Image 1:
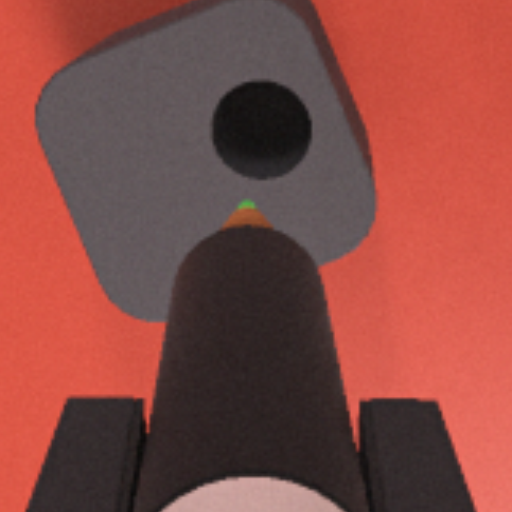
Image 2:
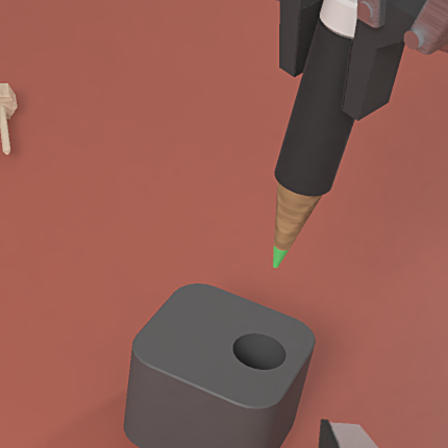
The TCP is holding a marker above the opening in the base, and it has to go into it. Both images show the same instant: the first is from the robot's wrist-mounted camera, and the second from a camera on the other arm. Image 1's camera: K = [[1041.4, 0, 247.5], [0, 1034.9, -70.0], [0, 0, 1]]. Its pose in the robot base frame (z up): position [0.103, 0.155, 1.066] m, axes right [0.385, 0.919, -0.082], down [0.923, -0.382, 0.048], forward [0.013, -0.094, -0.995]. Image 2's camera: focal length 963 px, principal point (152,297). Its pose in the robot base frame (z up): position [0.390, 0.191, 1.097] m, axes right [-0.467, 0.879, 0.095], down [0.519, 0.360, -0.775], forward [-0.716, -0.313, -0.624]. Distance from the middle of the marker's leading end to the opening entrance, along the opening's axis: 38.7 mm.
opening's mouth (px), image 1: (261,130)
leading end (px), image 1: (247,206)
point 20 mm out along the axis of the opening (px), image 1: (252,158)
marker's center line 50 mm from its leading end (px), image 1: (249,359)
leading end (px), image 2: (275,266)
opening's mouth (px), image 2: (259,351)
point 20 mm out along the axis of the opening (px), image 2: (269,307)
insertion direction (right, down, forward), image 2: [-0.09, 0.78, 0.62]
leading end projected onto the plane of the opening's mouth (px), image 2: (256,354)
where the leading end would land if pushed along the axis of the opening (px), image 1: (264,141)
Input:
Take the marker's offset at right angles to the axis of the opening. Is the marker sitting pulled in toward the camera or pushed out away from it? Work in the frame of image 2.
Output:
Pulled in toward the camera, 2 mm.
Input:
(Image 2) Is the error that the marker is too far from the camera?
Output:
No
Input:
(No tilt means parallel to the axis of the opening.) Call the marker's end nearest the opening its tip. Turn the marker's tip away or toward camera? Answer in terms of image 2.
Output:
toward
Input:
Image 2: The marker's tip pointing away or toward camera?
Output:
away
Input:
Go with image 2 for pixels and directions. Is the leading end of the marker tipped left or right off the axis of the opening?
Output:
left
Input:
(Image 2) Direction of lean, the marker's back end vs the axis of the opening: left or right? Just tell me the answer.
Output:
right
